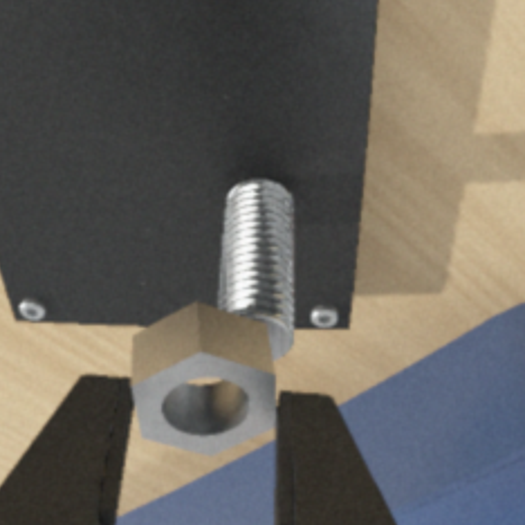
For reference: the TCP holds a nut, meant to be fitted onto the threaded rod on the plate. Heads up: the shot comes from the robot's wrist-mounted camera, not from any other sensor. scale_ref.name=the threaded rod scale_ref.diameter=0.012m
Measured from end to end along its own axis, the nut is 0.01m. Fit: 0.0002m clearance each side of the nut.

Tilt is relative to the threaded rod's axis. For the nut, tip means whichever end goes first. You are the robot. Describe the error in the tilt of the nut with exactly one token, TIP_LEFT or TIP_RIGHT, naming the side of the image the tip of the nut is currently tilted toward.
TIP_LEFT

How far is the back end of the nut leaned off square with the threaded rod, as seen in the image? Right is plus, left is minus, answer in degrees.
7°

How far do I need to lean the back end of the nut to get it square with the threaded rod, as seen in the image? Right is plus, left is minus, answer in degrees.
-7°

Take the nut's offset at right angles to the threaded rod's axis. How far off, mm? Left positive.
7.6 mm

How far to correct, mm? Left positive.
-7.6 mm

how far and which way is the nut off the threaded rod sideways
7.6 mm left

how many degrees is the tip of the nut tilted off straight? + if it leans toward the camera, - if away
-7°

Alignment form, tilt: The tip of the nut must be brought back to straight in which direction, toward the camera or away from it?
The tip must be brought back 7° toward the camera.
